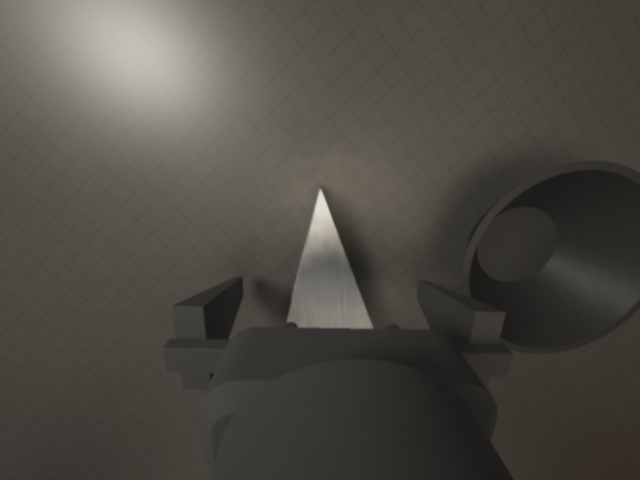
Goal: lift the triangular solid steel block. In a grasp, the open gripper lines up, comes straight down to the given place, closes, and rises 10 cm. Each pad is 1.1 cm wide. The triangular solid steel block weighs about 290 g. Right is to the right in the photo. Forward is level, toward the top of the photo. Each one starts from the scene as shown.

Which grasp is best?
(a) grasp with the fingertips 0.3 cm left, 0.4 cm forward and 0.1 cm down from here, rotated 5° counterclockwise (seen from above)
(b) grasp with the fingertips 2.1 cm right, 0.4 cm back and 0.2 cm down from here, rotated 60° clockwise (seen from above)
(a)

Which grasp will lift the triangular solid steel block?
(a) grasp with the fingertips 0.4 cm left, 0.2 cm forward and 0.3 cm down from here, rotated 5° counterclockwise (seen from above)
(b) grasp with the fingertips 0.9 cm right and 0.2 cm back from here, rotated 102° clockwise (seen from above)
(a)

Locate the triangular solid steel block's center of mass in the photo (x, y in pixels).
(325, 284)

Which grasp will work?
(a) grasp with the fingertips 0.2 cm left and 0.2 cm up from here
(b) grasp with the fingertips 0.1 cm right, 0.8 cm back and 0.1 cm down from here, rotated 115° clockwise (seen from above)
(a)

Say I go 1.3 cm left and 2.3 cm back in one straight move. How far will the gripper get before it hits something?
All the way

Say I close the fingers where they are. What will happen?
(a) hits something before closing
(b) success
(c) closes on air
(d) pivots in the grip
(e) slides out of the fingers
b
